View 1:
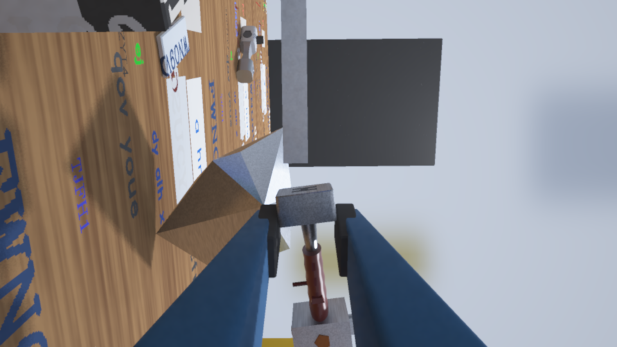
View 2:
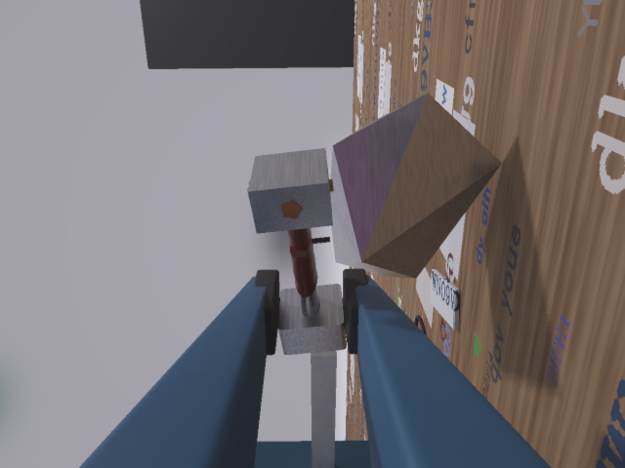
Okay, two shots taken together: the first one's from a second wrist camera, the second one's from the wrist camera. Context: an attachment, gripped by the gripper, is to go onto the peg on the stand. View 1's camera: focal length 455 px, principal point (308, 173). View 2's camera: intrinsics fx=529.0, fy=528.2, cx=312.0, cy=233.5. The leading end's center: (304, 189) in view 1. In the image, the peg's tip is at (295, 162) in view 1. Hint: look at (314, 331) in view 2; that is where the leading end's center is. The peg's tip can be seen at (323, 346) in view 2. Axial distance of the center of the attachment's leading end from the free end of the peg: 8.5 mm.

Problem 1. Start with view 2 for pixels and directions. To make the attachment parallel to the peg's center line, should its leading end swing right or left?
left
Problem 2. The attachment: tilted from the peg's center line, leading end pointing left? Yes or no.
no
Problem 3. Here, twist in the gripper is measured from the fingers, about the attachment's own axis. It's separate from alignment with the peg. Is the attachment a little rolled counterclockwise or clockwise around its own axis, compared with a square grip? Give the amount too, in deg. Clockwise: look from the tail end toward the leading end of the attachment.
0°
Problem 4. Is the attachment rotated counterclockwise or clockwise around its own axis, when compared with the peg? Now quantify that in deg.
0°
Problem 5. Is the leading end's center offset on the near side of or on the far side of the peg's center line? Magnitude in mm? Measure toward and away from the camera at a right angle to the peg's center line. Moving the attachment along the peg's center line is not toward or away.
near side, 2.4 mm
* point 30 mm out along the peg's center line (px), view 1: (296, 252)
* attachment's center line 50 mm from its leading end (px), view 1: (322, 337)
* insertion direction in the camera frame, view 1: [-0.01, -0.99, -0.10]
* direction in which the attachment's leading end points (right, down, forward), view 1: [-0.12, -0.99, -0.10]
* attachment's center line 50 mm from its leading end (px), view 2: (290, 176)
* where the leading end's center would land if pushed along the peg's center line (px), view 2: (314, 352)
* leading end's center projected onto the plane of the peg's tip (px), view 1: (304, 162)
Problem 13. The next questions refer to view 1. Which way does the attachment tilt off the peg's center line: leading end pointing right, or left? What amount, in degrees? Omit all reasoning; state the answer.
left, 6°
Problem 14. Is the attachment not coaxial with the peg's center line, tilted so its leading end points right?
no
